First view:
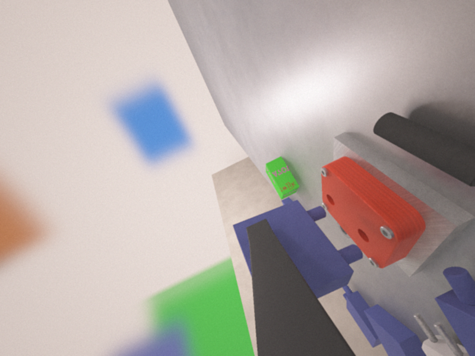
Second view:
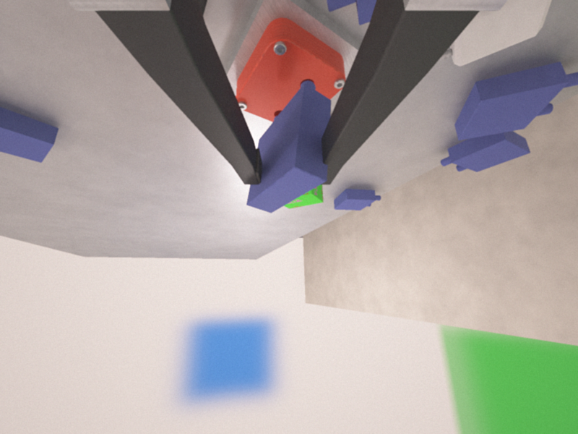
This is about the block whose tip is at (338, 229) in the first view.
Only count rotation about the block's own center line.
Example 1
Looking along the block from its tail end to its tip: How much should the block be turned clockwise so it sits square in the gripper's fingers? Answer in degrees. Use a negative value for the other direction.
-31
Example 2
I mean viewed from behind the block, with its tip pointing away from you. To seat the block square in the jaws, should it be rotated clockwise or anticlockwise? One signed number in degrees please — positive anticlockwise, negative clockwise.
31
